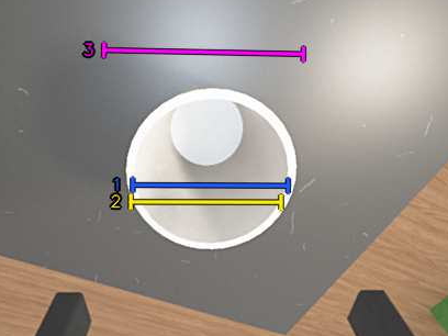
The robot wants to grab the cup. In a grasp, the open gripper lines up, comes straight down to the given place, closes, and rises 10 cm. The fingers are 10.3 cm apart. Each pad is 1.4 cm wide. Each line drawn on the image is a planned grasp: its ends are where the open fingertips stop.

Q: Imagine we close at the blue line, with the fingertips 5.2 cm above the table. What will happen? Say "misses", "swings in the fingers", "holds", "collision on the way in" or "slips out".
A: holds
